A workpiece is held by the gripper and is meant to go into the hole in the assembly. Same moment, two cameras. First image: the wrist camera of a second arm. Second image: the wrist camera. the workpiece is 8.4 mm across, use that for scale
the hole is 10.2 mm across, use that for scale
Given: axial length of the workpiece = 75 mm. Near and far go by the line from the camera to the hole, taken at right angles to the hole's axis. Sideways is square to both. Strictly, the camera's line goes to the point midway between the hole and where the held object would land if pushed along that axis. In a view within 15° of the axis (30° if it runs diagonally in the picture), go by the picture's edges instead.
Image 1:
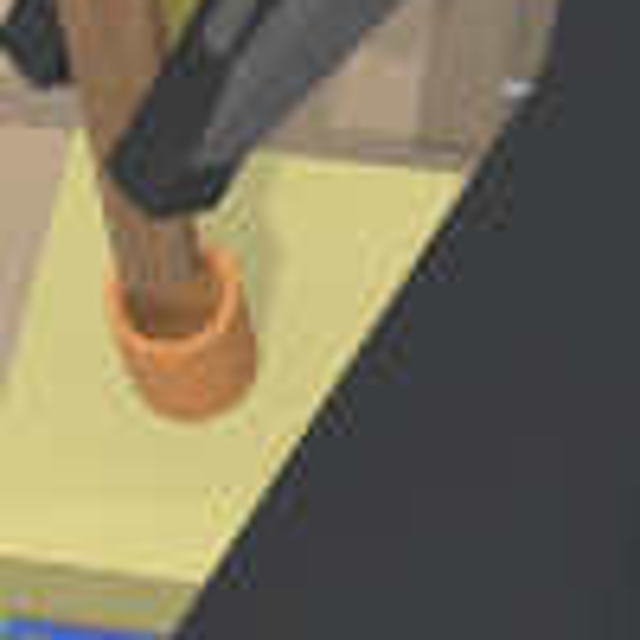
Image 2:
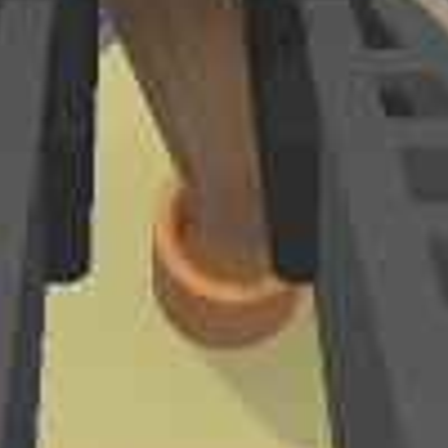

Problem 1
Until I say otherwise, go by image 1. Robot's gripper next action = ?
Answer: Tilt the workpiece's back end 3° left and 8° to the far side, pivoting on its leading end. Move the workpiece 0.0006 m to the near side. Then slide it straight in.
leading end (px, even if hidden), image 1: (158, 260)
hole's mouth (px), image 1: (171, 292)
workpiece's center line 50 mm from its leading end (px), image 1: (122, 62)
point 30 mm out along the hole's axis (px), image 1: (123, 153)
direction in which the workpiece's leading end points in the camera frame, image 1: [-0.04, 0.45, 0.89]
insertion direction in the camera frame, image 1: [0.06, 0.54, 0.84]
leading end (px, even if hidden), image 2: (246, 199)
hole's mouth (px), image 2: (234, 221)
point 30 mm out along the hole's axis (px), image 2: (251, 102)
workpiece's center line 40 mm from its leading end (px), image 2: (182, 24)
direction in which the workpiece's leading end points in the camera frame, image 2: [0.15, 0.42, 0.90]
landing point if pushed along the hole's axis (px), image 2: (242, 222)
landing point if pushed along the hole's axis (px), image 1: (167, 288)
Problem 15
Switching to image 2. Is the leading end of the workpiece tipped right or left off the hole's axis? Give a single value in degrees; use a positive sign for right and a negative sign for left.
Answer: 8
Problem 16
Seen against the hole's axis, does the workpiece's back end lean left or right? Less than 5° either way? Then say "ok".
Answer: left
